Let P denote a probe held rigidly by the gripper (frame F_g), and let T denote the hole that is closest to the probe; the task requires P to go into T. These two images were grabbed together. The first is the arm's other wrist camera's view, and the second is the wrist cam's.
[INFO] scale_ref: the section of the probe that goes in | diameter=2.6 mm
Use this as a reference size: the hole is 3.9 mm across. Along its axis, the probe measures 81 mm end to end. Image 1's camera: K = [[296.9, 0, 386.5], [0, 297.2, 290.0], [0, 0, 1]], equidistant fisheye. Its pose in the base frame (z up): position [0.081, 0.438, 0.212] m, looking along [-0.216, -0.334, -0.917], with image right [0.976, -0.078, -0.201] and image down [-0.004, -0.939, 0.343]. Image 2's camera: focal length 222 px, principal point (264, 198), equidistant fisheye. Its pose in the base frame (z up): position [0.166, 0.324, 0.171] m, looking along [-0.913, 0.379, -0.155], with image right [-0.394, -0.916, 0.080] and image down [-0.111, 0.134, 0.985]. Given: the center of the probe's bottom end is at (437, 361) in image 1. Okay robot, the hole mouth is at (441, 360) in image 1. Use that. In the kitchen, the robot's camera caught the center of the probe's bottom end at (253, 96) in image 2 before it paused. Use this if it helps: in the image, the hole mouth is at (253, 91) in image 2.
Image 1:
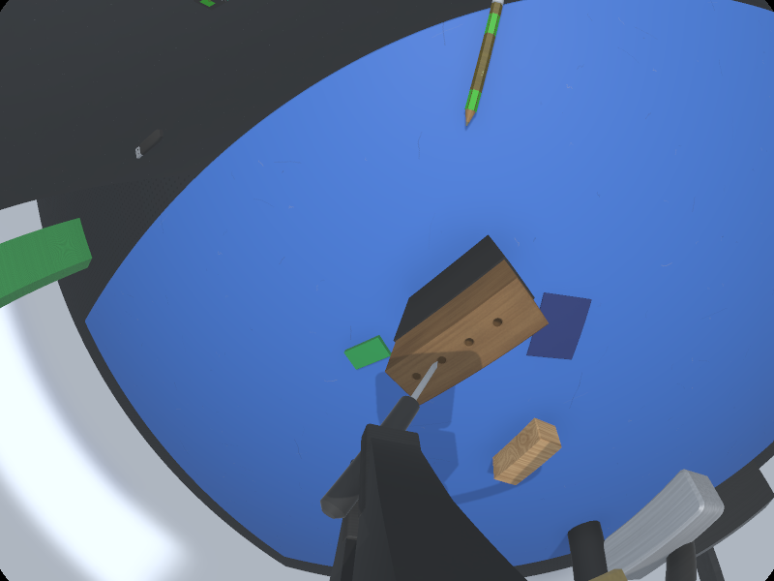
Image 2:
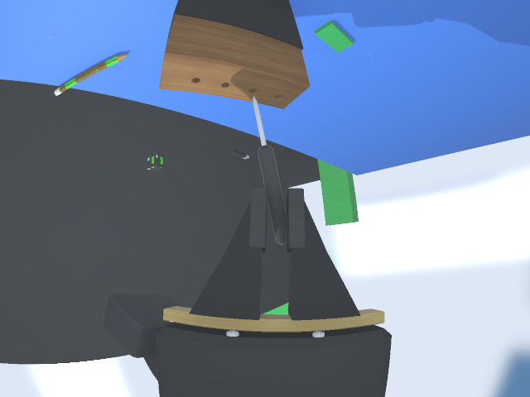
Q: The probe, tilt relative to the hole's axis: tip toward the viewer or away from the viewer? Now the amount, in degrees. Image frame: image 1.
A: 2° toward

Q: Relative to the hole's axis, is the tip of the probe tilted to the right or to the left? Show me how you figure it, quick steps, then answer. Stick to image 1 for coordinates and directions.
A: Tip at (437, 361)
50 mm back along its center line: (384, 441)
If it were straight, that would be at (427, 447)
The difference has a component of 44.3 px to the left
At about 3.13 px/mm, that's 44.3 / 3.13 = 14.2 mm
Its tail end leans asin(14.2 / 50) = 16° that way, so its tip points to the right
Answer: right

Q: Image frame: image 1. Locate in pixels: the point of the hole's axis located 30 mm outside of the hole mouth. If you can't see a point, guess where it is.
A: (438, 405)

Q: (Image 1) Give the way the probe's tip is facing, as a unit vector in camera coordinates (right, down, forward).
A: [0.47, -0.34, 0.81]

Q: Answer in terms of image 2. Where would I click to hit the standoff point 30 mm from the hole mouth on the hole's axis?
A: (256, 141)

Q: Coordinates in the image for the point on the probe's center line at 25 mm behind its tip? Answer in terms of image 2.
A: (263, 140)

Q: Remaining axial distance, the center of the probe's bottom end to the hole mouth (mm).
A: 1.8 mm

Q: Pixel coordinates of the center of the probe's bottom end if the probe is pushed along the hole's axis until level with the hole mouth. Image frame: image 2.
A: (253, 93)

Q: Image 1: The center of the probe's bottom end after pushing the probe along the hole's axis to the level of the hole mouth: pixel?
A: (437, 359)

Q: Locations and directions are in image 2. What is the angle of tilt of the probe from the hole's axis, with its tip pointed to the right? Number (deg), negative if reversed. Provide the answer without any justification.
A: -7

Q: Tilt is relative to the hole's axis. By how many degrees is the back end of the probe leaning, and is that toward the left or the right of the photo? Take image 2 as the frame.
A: 7°, toward the right.

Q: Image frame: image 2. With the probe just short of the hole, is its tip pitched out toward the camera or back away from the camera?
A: Out toward the camera

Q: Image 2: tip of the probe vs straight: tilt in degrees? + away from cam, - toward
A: -15°
